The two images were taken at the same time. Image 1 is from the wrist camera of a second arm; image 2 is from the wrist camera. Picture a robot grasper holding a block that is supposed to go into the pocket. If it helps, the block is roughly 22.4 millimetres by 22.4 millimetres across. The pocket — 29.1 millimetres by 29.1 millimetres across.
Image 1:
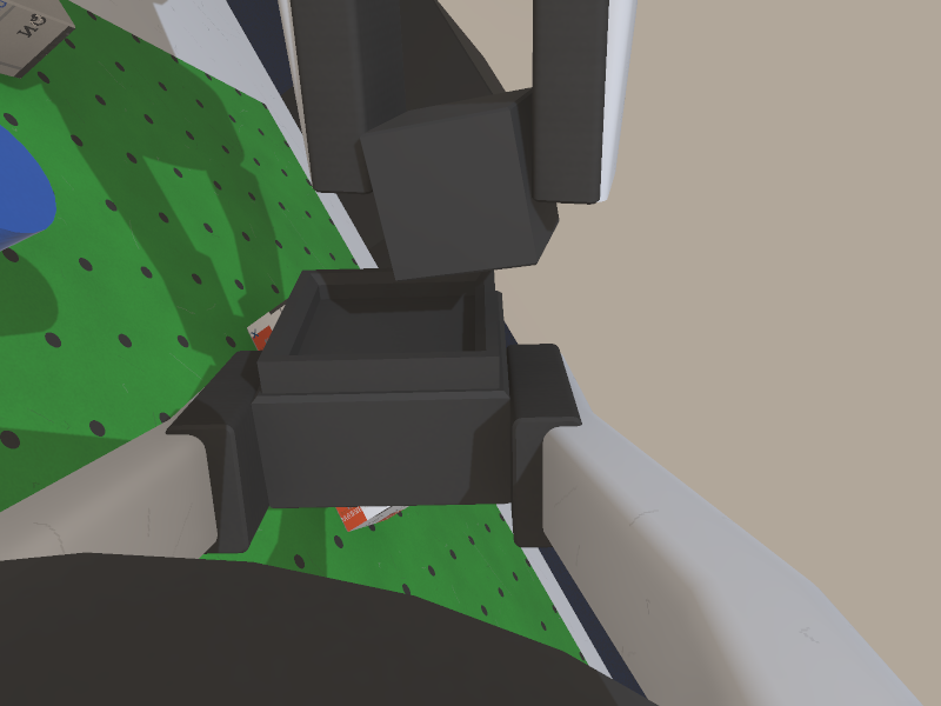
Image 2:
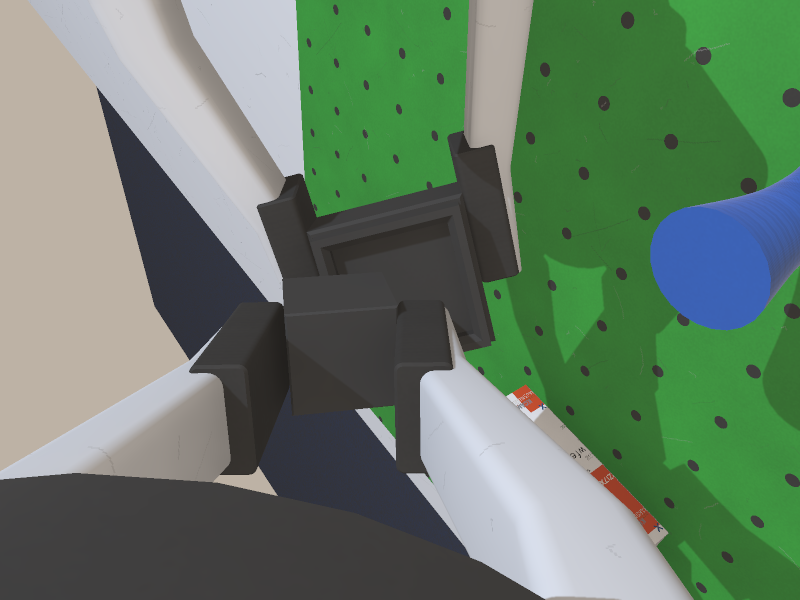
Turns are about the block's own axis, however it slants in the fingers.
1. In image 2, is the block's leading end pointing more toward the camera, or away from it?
away

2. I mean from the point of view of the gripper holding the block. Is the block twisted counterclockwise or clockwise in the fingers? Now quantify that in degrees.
0.3° clockwise
